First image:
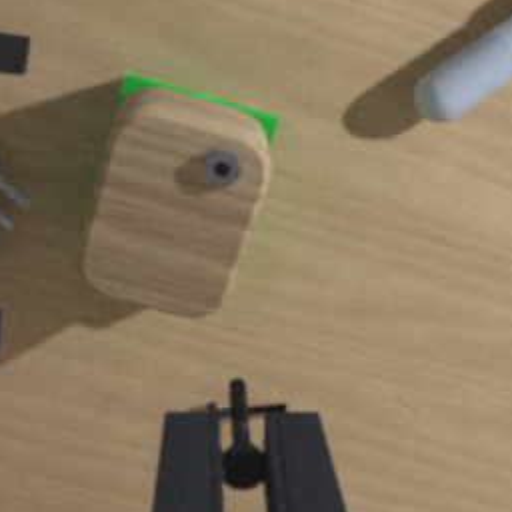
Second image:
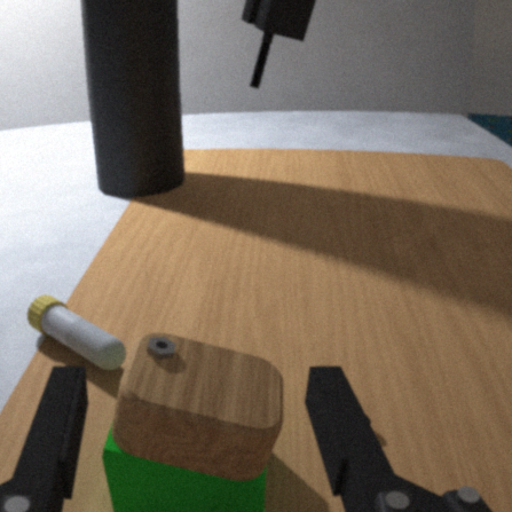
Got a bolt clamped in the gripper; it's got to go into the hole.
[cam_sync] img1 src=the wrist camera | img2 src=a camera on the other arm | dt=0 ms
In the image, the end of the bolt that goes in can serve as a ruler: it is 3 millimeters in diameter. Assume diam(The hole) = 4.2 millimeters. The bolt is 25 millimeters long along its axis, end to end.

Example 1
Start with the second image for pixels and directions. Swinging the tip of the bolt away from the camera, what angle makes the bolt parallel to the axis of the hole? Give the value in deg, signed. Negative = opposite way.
0
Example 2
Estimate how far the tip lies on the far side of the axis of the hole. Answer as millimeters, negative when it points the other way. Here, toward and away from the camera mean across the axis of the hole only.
+3
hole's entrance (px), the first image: [221, 169]
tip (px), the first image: [237, 384]
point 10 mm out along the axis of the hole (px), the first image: [222, 183]
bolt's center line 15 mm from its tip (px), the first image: [240, 434]
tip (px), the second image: [254, 87]
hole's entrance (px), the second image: [161, 345]
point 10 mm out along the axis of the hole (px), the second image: [167, 320]
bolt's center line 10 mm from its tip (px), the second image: [263, 53]
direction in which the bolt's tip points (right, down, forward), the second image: [-0.22, 0.80, 0.55]
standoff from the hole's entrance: 89 mm
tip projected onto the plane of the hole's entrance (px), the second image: [184, 345]
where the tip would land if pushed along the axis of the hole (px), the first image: [224, 200]
